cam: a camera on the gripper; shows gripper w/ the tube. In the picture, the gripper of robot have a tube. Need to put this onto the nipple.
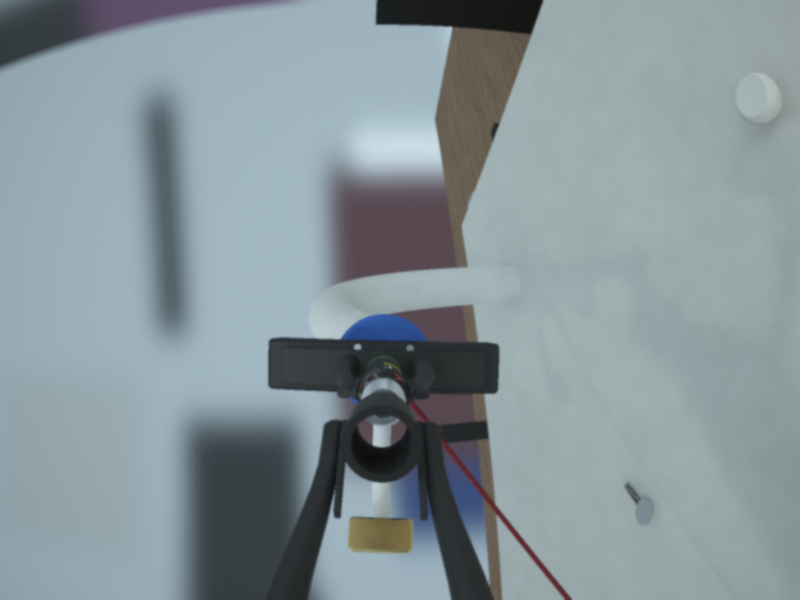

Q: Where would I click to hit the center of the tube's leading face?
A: (382, 423)
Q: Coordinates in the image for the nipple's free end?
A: (383, 406)
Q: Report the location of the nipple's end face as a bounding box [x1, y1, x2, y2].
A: [365, 388, 401, 424]
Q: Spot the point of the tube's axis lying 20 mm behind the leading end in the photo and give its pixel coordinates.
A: (382, 434)
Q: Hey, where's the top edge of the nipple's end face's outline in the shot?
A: (383, 388)
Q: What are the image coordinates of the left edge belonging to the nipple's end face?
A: (364, 406)
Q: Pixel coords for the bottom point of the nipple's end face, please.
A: (383, 424)
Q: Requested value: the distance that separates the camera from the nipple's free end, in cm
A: 16.3 cm
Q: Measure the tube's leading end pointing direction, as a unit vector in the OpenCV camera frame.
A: [-0.04, 0.10, 0.99]
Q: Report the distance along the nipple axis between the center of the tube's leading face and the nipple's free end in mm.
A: Unclear from nearly end-on: about 0 to 16 mm. A side view would help.
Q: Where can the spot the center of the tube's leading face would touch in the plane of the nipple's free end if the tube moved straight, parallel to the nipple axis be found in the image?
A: (382, 421)
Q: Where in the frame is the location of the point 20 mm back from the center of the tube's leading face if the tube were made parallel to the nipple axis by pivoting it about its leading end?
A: (382, 437)
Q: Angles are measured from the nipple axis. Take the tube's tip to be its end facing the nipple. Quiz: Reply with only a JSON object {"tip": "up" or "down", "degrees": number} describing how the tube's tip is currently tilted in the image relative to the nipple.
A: {"tip": "down", "degrees": 3}
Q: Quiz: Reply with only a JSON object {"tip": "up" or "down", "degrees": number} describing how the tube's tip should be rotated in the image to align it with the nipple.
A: {"tip": "up", "degrees": 3}
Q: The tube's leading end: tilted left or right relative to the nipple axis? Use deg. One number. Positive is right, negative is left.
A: 0
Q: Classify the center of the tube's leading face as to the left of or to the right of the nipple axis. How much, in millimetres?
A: left, 0.4 mm
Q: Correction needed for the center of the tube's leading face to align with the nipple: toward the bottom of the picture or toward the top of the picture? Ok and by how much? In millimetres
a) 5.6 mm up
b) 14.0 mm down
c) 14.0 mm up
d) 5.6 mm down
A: a
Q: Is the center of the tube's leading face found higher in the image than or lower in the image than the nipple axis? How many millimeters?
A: lower, 5.6 mm
